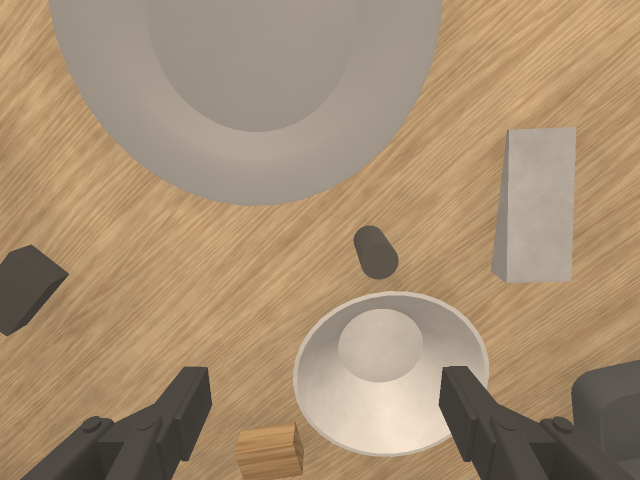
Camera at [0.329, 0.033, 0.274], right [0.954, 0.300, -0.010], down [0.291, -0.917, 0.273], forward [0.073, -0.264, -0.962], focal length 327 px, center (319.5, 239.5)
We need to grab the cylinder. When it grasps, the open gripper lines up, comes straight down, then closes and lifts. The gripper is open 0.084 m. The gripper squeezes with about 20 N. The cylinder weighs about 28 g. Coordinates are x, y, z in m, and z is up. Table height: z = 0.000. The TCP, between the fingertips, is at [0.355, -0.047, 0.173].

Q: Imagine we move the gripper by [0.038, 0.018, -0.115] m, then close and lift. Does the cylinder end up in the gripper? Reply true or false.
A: false

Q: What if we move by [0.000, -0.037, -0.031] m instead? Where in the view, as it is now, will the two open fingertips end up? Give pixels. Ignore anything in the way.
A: [215, 401] and [387, 401]
